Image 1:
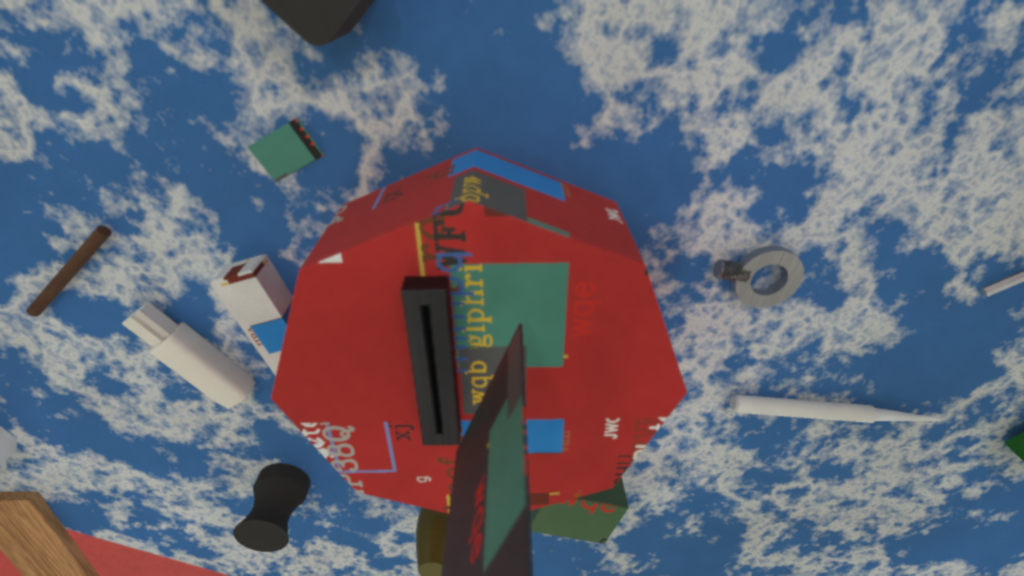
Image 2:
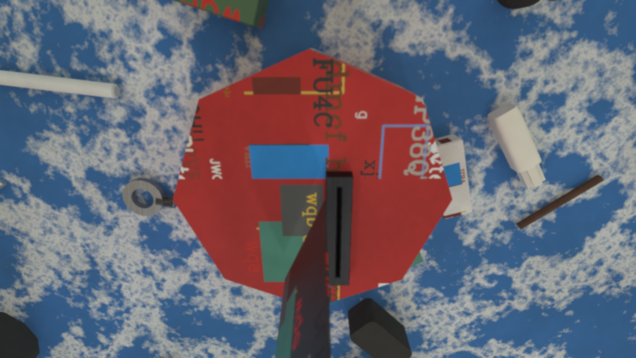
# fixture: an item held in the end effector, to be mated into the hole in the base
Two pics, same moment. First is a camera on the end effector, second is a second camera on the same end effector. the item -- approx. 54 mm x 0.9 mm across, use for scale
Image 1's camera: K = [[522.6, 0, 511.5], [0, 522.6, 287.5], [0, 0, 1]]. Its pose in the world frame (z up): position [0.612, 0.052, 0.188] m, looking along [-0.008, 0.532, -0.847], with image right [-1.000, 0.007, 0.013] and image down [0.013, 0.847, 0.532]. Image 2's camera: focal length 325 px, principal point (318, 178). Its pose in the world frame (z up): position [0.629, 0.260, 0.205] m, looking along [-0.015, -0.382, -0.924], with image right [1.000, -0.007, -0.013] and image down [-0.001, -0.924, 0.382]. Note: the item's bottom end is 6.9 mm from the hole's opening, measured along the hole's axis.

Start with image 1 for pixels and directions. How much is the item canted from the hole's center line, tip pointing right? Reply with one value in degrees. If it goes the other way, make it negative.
1

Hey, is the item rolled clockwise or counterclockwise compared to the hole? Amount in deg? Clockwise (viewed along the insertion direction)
23° clockwise

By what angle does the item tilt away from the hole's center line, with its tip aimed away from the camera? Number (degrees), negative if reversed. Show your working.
If it were straight, the item would be seen about 43° from end-on
It's seen about 38° from end-on
Its back end leans 43 - 38 = 5° closer to the camera, so its tip points farther from the camera
=> 5

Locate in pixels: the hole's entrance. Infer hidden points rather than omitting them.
(433, 376)

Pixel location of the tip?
(487, 391)

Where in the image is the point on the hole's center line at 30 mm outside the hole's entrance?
(420, 449)

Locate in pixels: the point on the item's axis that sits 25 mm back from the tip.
(483, 448)

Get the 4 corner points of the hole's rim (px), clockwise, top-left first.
(421, 307), (428, 307), (442, 434), (436, 434)

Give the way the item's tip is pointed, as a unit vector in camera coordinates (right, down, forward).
[-0.01, -0.46, 0.89]

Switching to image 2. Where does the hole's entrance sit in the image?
(338, 235)

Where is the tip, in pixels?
(304, 242)

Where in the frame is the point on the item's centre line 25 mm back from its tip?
(301, 278)

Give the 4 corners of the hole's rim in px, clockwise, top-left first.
(337, 188), (341, 188), (339, 277), (335, 277)

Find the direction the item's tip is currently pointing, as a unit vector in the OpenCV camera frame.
[0.01, -0.46, 0.89]

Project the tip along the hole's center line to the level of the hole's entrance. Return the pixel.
(304, 235)

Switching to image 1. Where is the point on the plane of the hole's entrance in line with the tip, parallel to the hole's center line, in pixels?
(487, 376)

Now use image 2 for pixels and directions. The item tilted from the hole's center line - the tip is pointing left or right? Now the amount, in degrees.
0°
